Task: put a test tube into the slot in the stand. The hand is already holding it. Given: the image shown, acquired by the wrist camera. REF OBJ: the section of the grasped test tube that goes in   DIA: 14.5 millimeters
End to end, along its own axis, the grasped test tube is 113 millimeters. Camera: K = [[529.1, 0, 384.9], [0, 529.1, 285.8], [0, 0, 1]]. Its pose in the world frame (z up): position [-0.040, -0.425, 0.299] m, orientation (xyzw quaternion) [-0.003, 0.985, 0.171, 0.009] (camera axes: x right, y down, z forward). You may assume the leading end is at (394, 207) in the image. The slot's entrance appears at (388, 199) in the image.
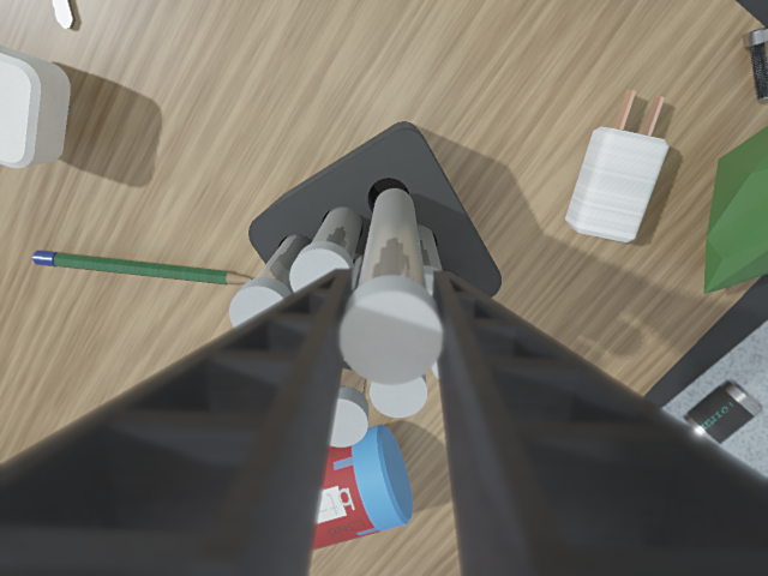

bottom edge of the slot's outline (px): (388, 220)
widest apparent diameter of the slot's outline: 43 px
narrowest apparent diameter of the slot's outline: 42 px
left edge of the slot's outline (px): (367, 199)
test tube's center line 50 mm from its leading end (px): (393, 243)
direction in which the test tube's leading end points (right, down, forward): [0.02, -0.34, 0.94]
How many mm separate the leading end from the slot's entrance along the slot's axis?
Unclear when looking along the axis: roughly 4 to 26 mm. A side view would help.
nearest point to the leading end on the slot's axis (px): (388, 203)
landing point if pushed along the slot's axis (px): (394, 203)
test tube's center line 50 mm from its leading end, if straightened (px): (393, 243)
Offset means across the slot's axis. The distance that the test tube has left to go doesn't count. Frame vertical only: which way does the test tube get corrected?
Toward the top
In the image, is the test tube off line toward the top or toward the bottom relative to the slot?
Toward the bottom
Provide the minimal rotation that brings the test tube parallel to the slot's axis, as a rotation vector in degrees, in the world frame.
[0, 0, 0]
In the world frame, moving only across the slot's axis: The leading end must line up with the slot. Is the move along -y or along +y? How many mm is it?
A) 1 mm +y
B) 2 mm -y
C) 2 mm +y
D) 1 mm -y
B
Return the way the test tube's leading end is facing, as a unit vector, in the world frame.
[0.00, 0.00, -1.00]
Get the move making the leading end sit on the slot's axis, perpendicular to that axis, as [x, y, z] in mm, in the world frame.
[2.2, -1.7, 0.0]
